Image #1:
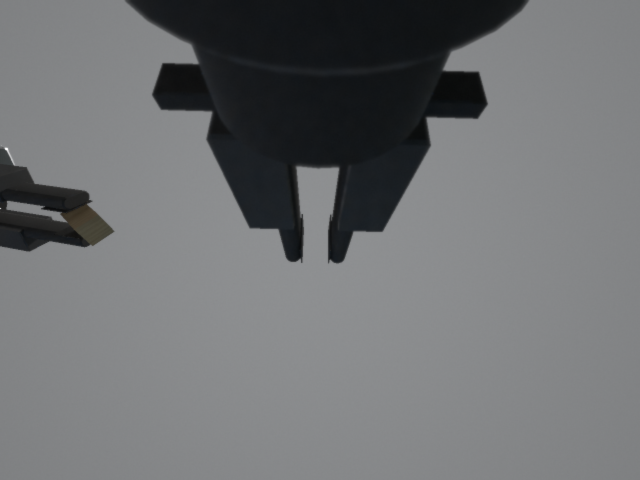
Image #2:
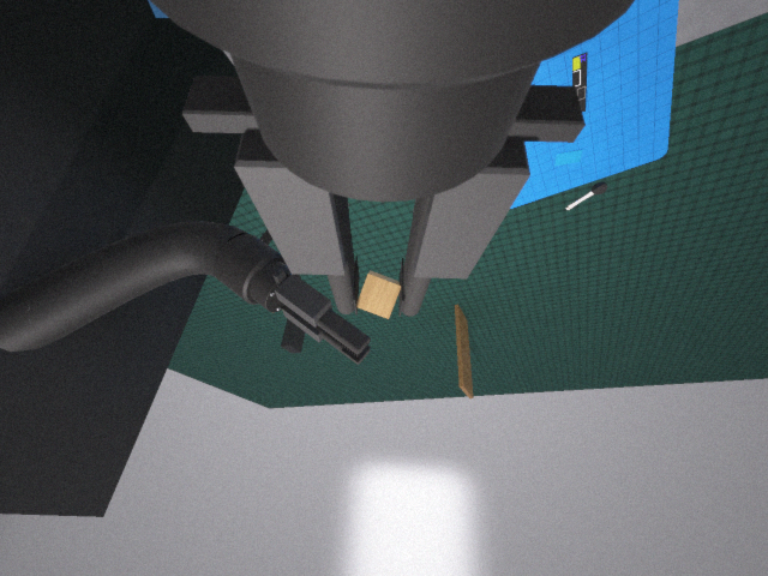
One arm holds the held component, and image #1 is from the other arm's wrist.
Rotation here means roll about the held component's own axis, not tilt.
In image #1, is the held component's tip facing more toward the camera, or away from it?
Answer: Toward
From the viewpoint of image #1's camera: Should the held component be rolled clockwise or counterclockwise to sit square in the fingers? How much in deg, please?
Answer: Clockwise, 19 deg
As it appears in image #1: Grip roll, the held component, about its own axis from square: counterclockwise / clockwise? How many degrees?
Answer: Counterclockwise, 19 deg
